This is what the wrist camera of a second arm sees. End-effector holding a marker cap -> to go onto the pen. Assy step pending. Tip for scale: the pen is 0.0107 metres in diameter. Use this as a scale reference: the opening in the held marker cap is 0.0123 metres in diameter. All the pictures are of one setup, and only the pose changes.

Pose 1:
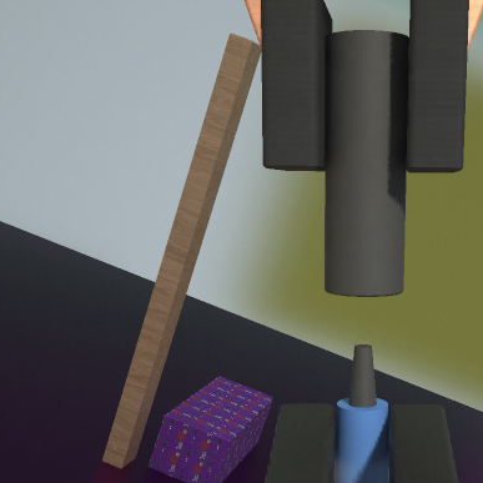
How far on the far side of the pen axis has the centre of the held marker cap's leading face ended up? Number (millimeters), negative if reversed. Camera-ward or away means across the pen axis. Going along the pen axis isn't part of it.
0.0
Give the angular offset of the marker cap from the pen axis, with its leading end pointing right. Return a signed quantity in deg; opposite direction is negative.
0
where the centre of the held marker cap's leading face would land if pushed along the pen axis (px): (363, 346)
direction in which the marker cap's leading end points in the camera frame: [-0.01, 0.98, 0.19]

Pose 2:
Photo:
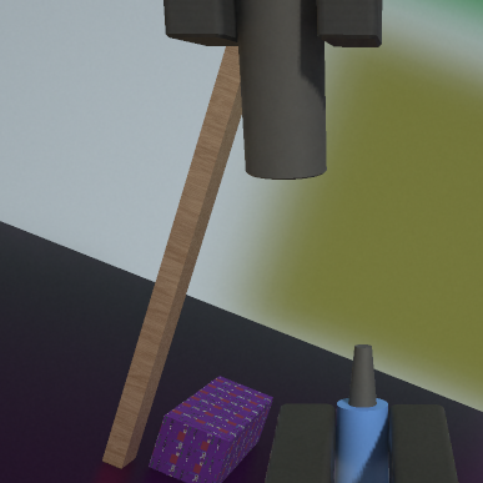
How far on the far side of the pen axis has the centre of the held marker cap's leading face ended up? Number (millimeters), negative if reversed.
2.0
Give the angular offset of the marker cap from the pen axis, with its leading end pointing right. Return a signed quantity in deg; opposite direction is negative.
1
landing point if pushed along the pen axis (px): (287, 343)
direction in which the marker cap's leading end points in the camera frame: [0.00, 0.92, 0.40]

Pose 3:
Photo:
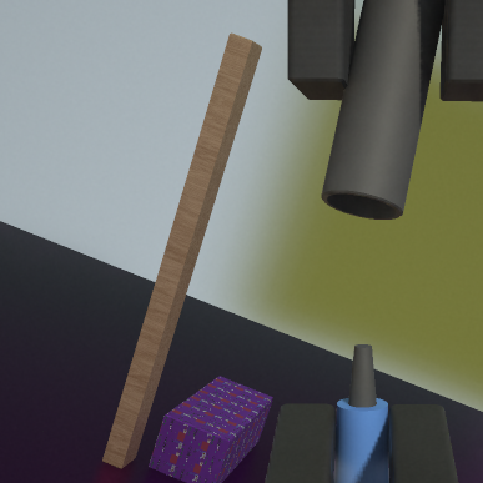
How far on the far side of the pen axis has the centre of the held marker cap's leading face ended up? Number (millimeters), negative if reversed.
-4.8
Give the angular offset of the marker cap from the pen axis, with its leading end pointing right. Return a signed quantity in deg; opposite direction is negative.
-11
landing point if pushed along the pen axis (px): (359, 351)
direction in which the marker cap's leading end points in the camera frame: [-0.20, 0.97, -0.11]

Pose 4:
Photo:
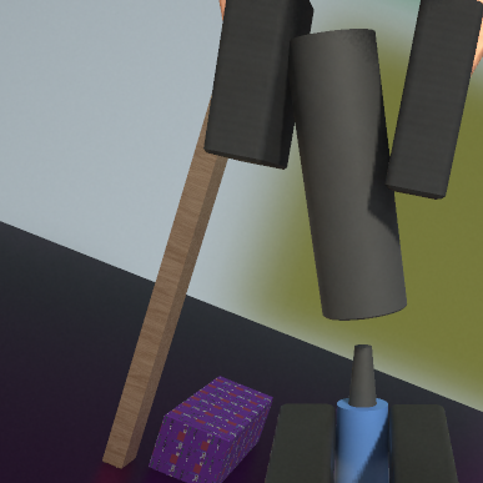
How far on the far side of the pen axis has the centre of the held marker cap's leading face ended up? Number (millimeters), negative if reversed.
-10.7
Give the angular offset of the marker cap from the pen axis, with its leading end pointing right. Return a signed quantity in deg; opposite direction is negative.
8
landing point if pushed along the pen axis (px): (364, 358)
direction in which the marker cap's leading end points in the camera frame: [0.13, 0.96, 0.23]

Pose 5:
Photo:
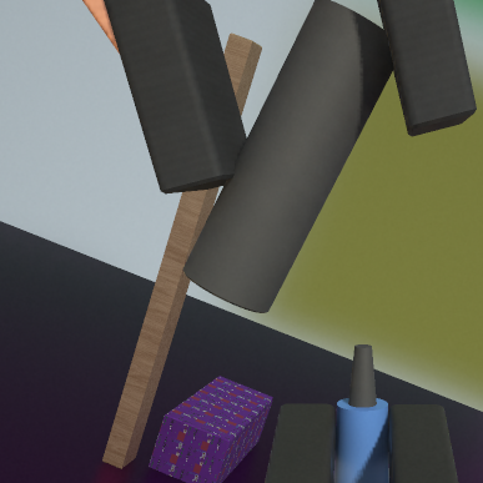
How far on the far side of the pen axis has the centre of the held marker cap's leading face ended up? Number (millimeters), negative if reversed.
-20.4
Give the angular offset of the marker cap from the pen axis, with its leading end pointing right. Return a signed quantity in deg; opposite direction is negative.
-27
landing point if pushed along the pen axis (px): (227, 373)
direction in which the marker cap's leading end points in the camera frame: [-0.47, 0.87, 0.16]
